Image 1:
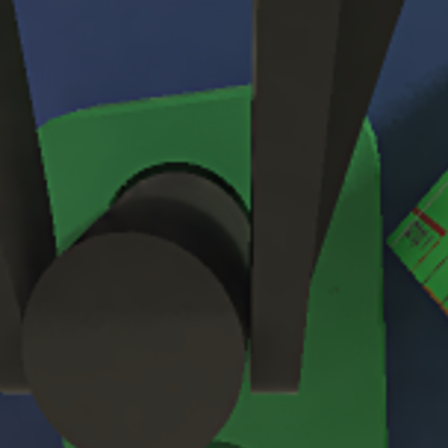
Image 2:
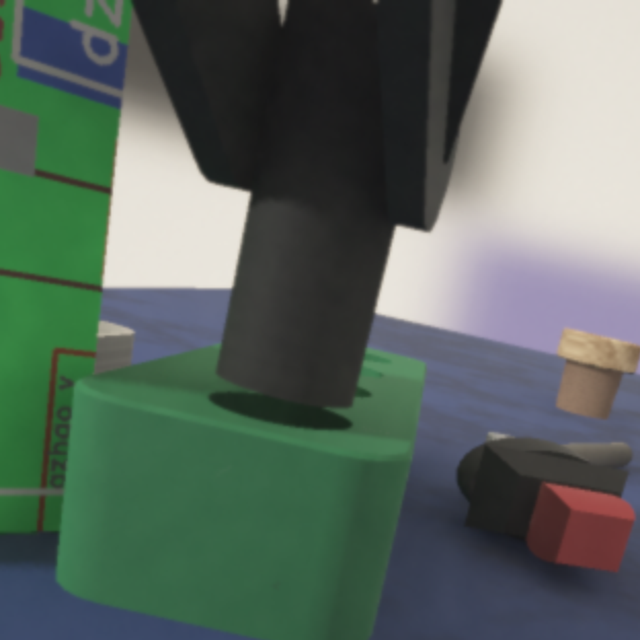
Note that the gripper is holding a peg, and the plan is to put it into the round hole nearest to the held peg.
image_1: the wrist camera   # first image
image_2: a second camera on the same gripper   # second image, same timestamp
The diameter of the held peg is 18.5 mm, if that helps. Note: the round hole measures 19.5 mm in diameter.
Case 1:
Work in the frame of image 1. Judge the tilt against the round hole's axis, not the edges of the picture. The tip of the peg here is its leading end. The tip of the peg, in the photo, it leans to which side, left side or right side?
right

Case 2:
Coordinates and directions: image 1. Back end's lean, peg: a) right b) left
b

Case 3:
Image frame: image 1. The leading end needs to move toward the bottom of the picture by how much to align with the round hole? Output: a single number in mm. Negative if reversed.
-0.3
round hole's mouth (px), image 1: (178,257)
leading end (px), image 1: (178,263)
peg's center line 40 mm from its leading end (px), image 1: (138,346)
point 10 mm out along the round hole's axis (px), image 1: (174,271)
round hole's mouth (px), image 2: (281,410)
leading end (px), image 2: (285,388)
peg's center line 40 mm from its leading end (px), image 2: (357,61)
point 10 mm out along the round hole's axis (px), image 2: (294,335)
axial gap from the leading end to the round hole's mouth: 2.9 mm
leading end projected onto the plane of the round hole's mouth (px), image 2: (281,409)
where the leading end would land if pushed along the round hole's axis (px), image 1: (179,260)
